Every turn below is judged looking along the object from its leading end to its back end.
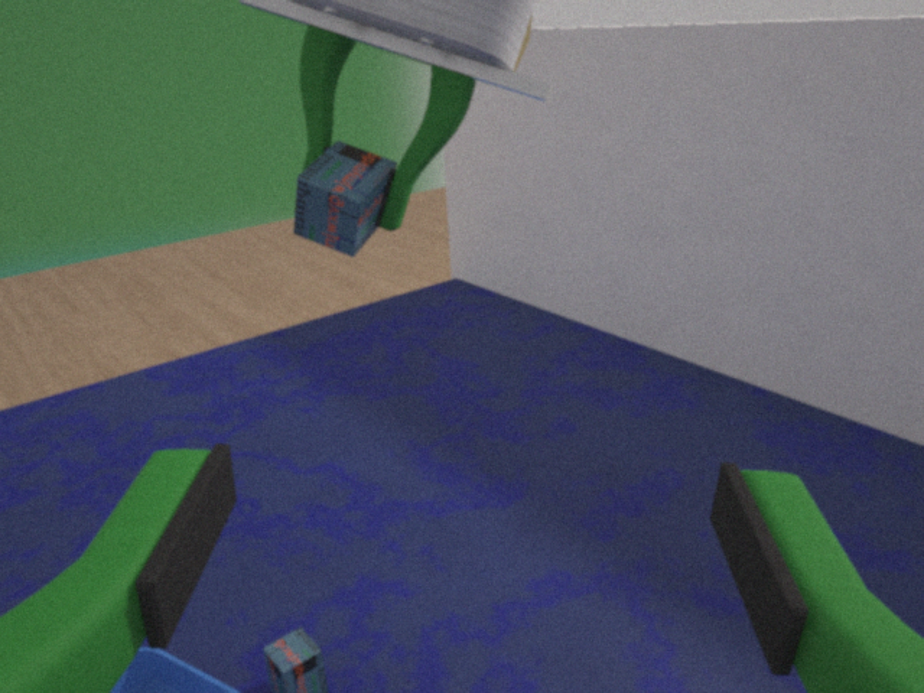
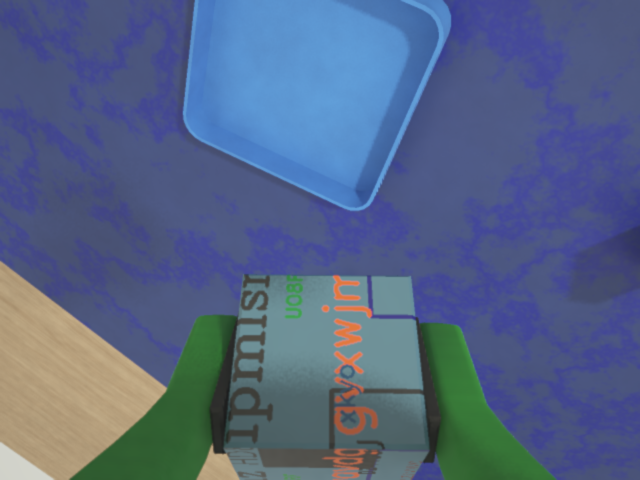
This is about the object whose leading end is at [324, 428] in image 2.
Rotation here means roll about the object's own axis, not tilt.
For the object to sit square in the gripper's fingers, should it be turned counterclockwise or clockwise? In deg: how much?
2 degrees counterclockwise
